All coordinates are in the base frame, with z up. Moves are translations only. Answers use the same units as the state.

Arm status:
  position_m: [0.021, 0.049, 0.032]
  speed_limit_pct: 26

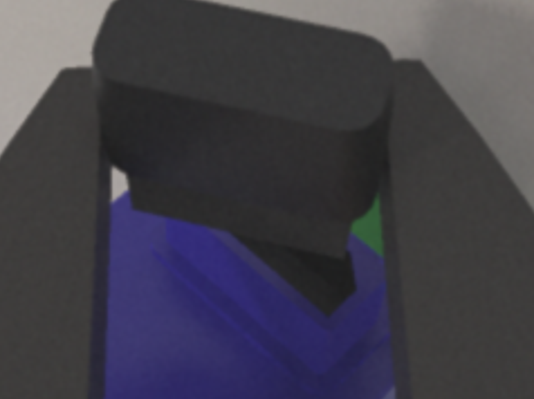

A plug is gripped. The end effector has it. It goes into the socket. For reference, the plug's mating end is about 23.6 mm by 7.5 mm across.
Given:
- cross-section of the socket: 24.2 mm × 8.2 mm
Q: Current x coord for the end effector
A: 0.021
